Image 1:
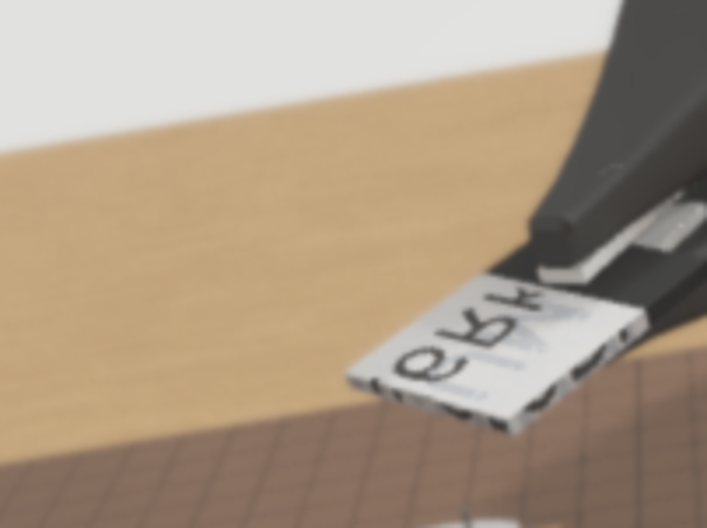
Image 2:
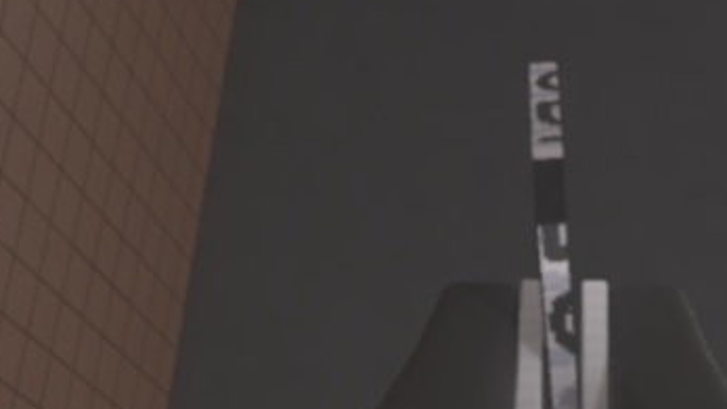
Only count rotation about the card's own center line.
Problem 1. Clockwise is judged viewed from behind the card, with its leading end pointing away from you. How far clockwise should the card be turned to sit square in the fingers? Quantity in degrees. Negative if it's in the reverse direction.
5

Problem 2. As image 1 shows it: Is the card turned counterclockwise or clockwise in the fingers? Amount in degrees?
Clockwise, 5°

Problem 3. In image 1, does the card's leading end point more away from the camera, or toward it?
Toward
